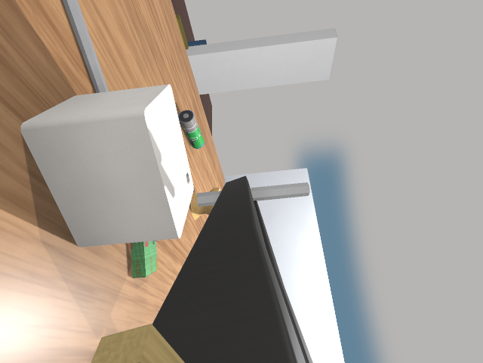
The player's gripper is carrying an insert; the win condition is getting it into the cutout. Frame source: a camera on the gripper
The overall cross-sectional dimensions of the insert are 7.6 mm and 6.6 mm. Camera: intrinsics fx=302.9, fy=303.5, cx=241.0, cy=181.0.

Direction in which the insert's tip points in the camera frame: [-0.99, 0.10, -0.05]
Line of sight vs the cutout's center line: 77°
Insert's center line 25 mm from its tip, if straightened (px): [242, 195]
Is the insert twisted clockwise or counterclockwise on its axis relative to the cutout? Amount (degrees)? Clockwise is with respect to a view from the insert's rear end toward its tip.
Can't tell exactly from this view: somewhere between 10° clockwise and 25° counterclockwise. I'd look again from closer, or from another side.
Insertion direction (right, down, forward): [-0.99, 0.10, 0.06]
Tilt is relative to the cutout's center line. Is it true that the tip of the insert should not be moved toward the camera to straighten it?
Yes
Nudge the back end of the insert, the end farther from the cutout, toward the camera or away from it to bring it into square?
Toward the camera
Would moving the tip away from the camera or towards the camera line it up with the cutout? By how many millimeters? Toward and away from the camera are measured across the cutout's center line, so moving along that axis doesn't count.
Hard to tell from this view: probably between 21 mm away and 33 mm away. A closer look or another angle would help.
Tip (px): [197, 199]
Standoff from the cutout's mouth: 11 mm
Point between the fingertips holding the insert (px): [241, 190]
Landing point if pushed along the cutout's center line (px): [179, 201]
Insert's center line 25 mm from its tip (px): [242, 195]
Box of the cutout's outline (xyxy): [186, 172, 189, 184]
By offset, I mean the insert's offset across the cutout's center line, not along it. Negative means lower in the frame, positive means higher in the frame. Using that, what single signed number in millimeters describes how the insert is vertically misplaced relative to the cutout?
-13 mm
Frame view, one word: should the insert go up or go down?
up
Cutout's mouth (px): [187, 178]
